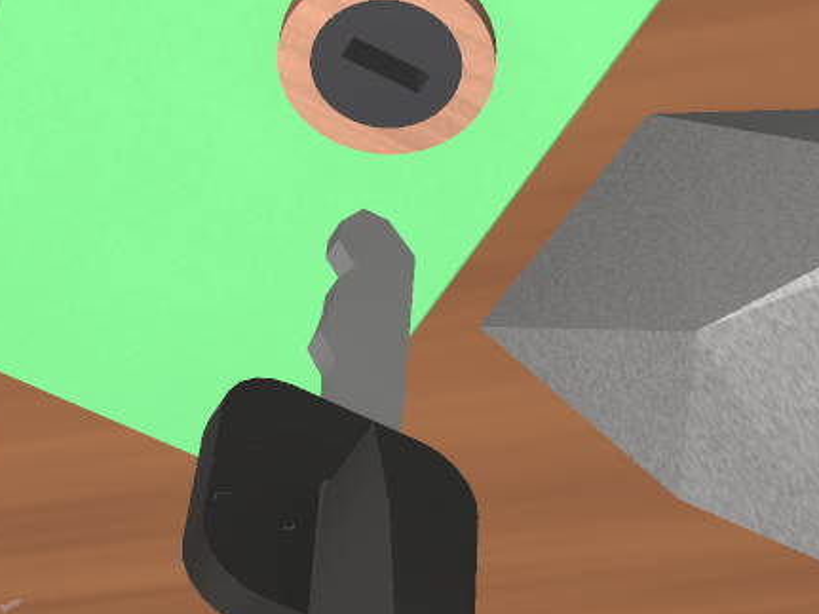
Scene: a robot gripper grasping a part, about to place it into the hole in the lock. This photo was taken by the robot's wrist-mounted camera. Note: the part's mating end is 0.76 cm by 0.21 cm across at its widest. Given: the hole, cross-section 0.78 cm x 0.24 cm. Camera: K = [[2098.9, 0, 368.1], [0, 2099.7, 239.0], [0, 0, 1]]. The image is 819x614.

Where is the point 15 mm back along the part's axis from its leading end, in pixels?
[356, 345]
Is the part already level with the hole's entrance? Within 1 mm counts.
no
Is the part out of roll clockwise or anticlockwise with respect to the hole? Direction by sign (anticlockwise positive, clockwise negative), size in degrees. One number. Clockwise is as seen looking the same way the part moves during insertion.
0
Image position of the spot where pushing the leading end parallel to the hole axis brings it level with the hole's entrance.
[386, 64]
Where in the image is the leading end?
[369, 223]
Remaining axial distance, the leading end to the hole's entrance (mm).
23 mm
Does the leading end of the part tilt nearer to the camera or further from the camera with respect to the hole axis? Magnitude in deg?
0°
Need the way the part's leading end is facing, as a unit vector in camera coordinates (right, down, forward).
[0.07, -0.61, 0.79]
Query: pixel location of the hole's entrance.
[386, 65]
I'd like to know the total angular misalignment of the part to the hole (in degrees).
0°
